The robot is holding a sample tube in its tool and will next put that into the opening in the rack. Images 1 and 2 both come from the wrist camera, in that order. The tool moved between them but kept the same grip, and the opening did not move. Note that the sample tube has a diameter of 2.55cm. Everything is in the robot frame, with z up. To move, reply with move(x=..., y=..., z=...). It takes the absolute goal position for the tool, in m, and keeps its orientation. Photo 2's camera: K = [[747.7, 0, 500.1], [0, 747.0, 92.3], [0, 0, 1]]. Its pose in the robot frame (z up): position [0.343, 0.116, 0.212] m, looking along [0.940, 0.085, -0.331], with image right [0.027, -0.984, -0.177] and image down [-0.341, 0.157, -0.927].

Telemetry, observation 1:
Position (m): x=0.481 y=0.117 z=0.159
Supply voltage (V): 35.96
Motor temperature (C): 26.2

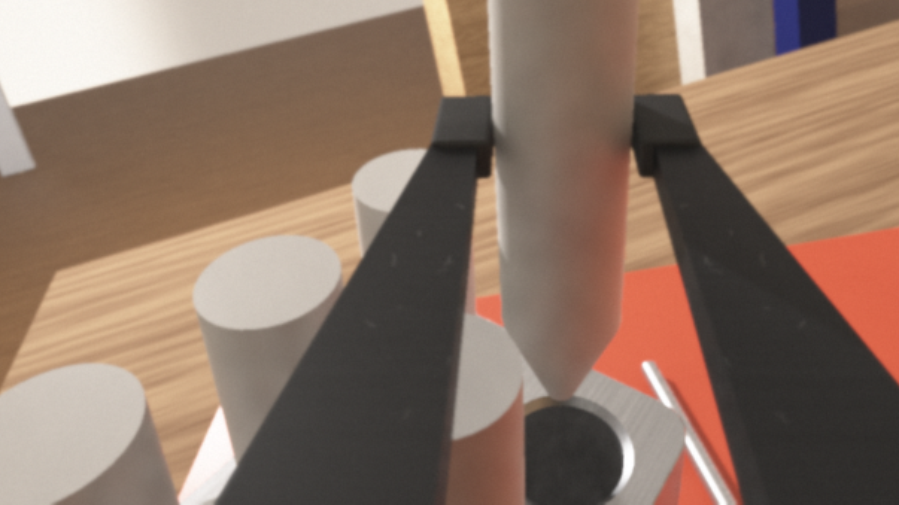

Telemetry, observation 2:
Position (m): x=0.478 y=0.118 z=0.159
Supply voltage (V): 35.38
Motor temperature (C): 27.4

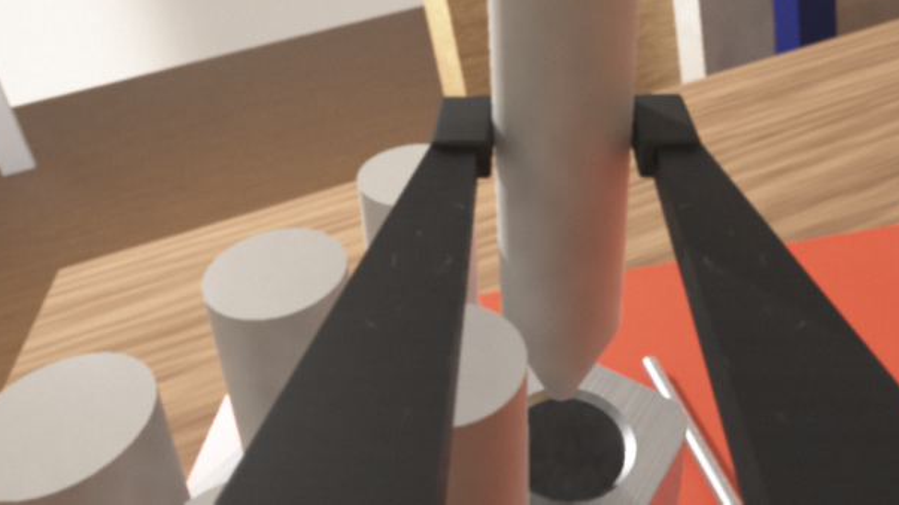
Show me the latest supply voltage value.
35.38 V
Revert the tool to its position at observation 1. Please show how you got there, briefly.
Now at x=0.478 y=0.118 z=0.159
Move by x=0.003 y=-0.001 z=0.000
x: 0.478 + 0.003 = 0.481
y: 0.118 - 0.001 = 0.117
z: 0.159 + 0.000 = 0.159
Final answer: move(x=0.481, y=0.117, z=0.159)
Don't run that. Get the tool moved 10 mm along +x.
move(x=0.488, y=0.118, z=0.159)
